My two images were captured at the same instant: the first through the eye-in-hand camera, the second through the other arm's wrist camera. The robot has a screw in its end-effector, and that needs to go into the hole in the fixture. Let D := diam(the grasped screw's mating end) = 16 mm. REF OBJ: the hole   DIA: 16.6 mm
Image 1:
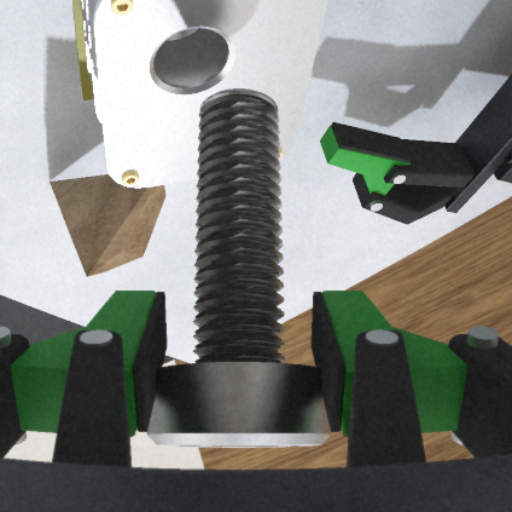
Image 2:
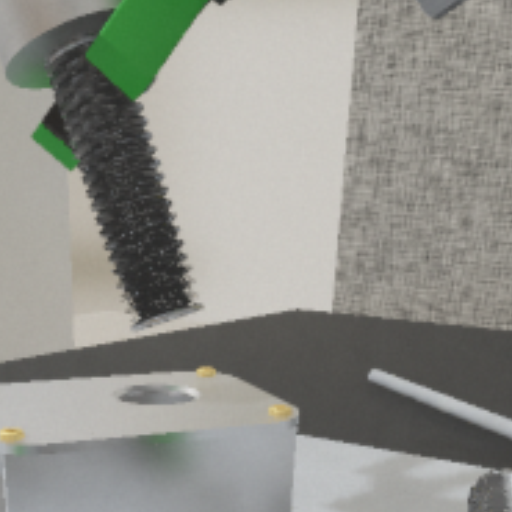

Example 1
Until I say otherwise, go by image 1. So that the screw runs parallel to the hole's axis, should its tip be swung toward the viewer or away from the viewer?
away
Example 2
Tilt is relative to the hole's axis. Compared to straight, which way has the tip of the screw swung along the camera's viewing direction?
Toward the camera
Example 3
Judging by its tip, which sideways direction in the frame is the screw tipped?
Right
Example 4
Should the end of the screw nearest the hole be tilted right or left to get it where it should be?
left
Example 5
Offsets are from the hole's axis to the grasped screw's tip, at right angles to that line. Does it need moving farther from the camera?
No.
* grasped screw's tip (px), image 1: [239, 108]
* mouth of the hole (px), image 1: [192, 61]
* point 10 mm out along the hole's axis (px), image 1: [204, 93]
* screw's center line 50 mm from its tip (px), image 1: [239, 366]
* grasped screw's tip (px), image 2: [168, 320]
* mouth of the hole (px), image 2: [156, 394]
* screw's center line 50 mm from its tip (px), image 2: [85, 60]
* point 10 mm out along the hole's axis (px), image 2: [156, 347]
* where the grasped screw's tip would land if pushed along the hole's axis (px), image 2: [167, 399]
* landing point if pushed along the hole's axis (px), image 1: [217, 57]
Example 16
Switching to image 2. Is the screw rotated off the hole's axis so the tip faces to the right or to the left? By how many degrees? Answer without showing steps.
right, 18°
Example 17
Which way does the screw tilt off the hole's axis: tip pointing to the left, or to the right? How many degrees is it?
right, 18°
